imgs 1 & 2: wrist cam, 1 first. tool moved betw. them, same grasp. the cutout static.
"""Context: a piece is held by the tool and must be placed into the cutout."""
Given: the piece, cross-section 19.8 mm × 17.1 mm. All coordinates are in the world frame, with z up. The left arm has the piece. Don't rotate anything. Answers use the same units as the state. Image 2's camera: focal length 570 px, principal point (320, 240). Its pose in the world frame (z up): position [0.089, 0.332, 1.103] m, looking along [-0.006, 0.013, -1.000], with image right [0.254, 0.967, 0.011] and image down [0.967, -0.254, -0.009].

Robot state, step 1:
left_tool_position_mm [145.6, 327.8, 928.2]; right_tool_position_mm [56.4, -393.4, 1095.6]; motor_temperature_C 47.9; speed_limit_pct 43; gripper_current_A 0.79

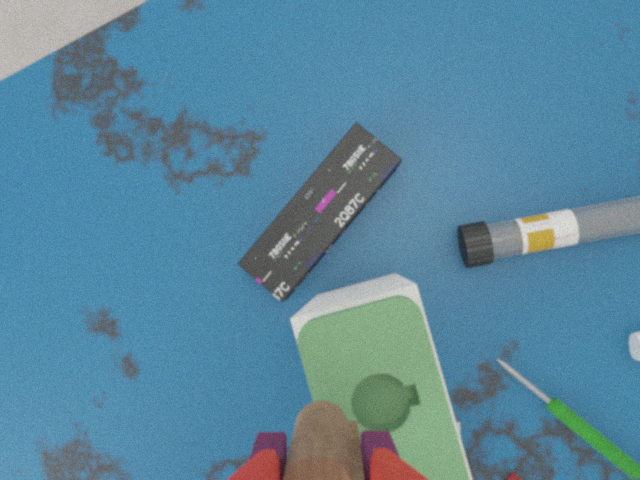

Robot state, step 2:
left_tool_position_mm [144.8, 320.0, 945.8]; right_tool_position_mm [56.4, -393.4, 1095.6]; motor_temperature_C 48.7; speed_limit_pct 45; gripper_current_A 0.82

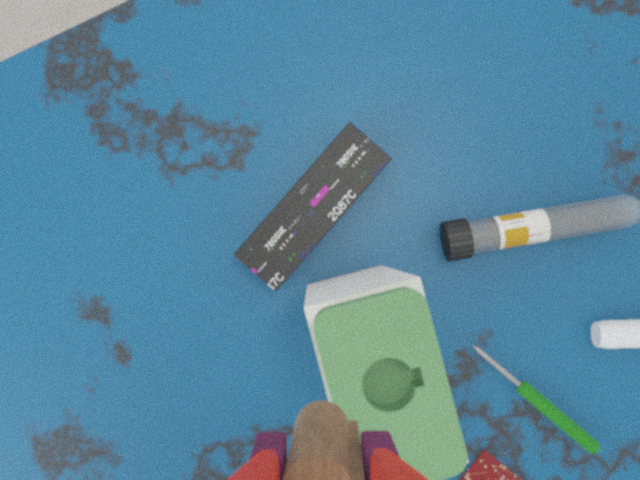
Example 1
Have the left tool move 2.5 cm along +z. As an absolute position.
[144.8, 320.0, 970.8]
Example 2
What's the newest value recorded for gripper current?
0.82 A
